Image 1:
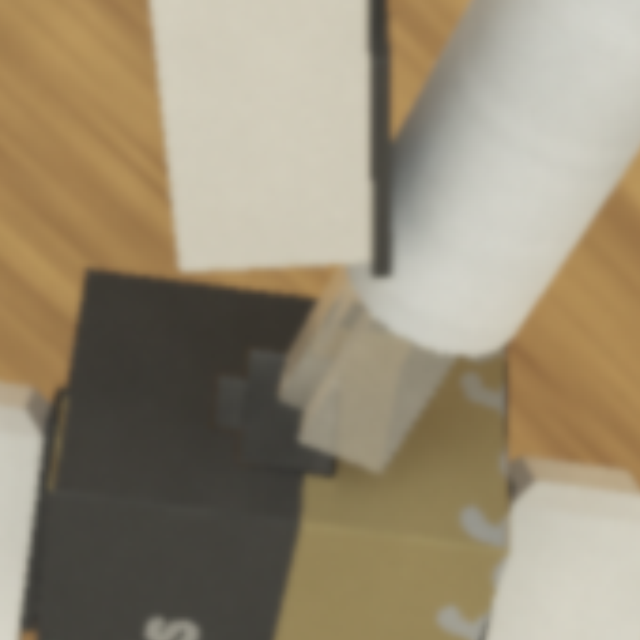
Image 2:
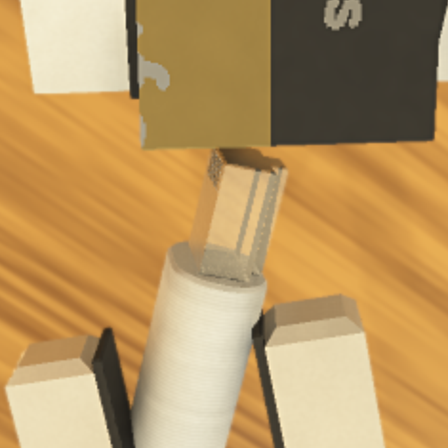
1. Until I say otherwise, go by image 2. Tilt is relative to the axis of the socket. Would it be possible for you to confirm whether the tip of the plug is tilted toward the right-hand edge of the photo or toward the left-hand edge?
It is tilted toward the right-hand edge.

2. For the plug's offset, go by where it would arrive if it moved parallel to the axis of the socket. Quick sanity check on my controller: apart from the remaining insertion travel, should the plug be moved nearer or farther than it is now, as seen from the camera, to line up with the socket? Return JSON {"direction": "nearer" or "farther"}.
{"direction": "farther"}

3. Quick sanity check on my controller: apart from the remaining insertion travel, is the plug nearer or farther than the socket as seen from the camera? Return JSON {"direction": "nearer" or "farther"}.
{"direction": "nearer"}

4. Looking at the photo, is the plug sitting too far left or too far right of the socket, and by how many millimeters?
Too far left, 4.0 mm

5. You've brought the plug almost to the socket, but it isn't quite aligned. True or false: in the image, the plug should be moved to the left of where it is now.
False
